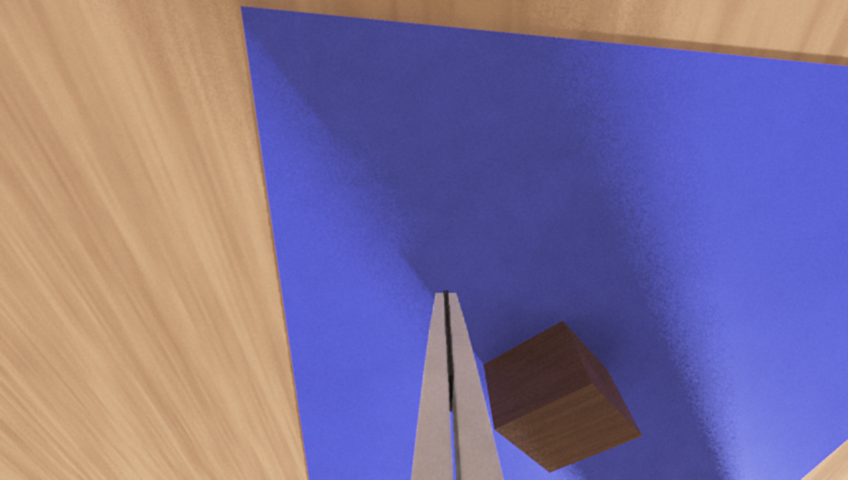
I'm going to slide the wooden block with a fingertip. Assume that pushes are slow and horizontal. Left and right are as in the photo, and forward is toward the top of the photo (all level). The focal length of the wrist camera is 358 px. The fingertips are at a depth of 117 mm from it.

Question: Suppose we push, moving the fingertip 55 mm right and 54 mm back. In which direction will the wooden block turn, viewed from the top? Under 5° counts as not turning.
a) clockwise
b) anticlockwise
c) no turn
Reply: a

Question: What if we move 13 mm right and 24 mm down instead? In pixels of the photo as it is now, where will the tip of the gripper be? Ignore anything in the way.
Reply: (477, 266)

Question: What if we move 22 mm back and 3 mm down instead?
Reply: (443, 348)

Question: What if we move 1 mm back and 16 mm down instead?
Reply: (443, 280)

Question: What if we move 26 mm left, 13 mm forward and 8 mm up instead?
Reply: (356, 289)

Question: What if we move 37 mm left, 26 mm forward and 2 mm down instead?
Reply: (324, 235)

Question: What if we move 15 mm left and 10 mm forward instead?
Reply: (397, 283)
